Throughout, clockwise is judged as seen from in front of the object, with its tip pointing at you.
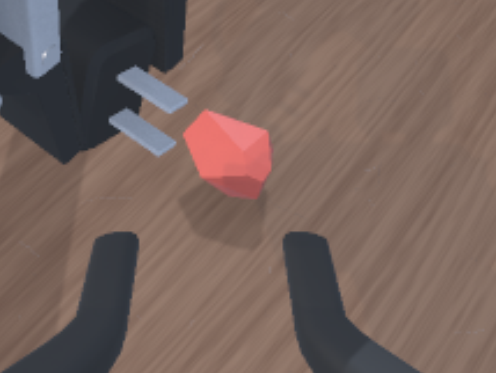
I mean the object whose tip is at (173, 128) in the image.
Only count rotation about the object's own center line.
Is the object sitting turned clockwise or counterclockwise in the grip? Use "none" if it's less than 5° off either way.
Clockwise

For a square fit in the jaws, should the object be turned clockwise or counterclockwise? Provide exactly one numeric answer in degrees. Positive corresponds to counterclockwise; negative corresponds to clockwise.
+19
